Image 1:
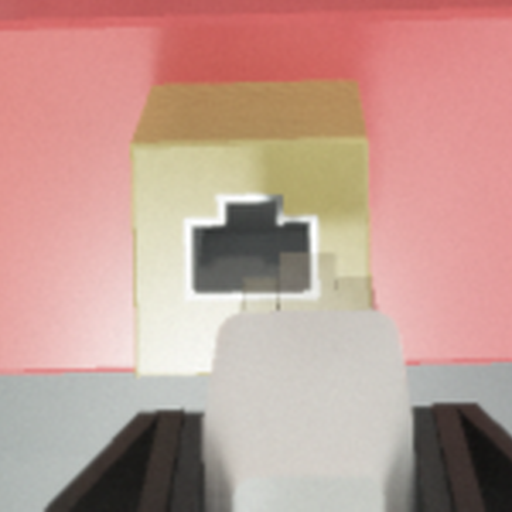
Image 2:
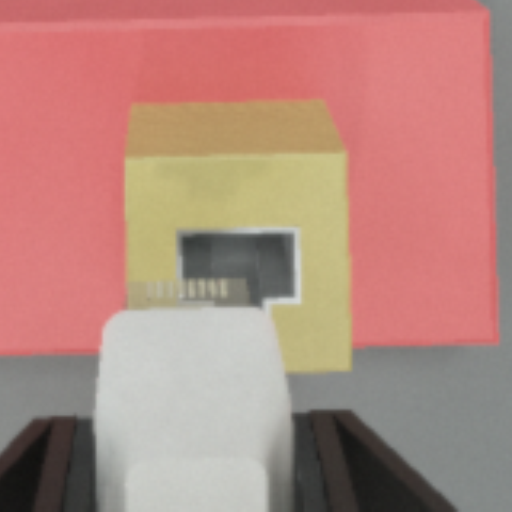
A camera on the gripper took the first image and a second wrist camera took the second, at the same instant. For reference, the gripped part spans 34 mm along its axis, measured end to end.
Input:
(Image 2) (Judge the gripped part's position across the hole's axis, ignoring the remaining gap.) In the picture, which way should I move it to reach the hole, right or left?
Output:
right
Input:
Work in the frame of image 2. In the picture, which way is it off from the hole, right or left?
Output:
left
